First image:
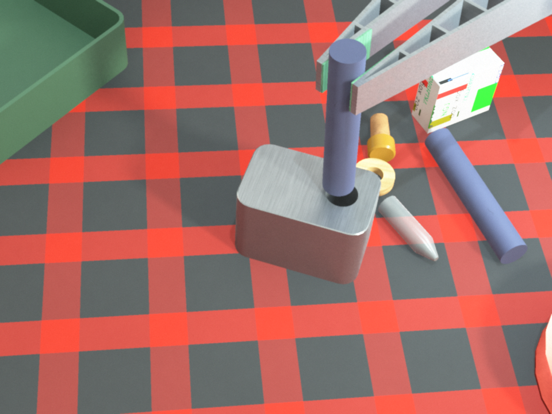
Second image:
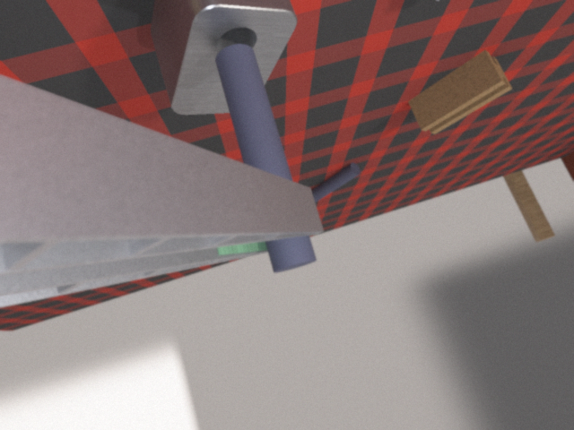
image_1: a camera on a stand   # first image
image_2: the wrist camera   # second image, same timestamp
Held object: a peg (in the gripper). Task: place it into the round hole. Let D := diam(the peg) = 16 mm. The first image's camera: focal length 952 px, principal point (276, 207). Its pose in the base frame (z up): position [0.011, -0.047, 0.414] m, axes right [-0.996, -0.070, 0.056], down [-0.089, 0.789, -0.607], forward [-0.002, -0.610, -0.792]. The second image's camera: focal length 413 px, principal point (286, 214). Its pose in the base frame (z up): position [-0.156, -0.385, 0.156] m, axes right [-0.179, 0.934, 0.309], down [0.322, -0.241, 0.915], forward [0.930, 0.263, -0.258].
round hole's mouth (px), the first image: (341, 193)
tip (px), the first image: (338, 183)
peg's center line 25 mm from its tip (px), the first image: (340, 149)
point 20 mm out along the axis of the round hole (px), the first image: (346, 168)
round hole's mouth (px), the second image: (237, 42)
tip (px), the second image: (234, 57)
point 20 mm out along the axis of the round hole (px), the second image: (251, 84)
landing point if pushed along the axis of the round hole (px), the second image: (231, 47)
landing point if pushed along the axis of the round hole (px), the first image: (337, 190)
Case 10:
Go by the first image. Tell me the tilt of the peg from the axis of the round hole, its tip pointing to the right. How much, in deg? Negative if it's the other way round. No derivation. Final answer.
4
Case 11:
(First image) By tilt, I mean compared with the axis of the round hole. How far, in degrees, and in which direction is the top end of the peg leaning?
4° to the left
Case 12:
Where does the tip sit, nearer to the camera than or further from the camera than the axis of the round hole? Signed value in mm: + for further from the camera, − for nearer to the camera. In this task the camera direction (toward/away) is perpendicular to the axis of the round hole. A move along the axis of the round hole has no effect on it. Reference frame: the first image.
1.9
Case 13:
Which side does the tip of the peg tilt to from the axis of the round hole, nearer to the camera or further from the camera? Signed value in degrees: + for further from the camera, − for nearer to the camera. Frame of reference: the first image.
-1
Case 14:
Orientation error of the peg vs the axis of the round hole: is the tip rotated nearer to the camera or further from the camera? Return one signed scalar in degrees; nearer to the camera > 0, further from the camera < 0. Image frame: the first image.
1
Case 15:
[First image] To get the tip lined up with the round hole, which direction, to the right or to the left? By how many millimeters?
right, 2.6 mm
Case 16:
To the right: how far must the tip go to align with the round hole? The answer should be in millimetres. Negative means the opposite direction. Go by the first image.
2.6
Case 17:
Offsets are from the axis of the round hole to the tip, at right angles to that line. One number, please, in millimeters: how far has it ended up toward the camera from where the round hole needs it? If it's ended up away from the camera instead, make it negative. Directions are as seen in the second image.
-1.7 mm
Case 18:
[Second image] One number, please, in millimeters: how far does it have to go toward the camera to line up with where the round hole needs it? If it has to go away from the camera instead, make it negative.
+1.7 mm
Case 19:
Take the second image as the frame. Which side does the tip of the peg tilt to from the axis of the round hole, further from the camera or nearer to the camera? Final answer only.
nearer
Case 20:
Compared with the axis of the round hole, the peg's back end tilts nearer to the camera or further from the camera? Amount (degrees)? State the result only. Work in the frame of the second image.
further, 3°
